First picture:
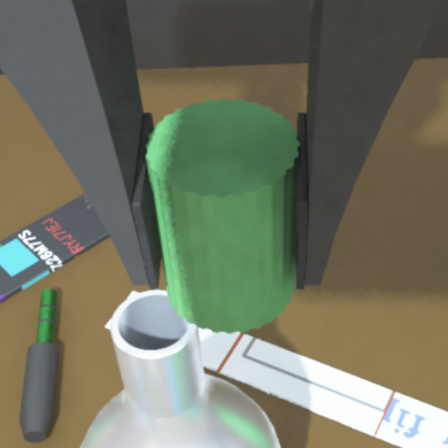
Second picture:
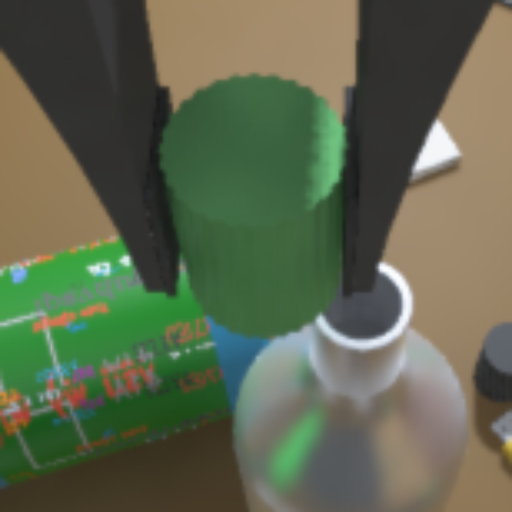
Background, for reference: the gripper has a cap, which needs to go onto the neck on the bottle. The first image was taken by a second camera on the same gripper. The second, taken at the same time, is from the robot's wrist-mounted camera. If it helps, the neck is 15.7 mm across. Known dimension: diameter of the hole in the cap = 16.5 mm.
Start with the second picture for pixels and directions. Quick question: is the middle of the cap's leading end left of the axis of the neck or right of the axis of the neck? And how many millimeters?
14.3 mm left
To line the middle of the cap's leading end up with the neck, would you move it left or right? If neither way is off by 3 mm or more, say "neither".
Right
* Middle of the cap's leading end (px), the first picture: (231, 282)
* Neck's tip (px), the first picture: (153, 321)
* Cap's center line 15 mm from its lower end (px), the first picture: (227, 219)
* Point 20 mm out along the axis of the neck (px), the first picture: (140, 244)
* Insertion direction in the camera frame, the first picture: [0.00, 0.66, 0.75]
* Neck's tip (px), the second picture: (361, 302)
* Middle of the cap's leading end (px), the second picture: (265, 270)
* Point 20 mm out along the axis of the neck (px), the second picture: (367, 235)
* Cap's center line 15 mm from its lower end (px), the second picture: (259, 214)
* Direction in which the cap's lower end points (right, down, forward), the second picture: [0.00, 0.46, 0.89]
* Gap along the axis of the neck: 10.4 mm
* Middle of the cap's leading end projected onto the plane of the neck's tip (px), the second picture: (268, 303)
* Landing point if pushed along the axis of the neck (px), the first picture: (233, 321)
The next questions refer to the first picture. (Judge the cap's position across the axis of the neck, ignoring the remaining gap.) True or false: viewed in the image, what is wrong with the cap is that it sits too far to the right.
True
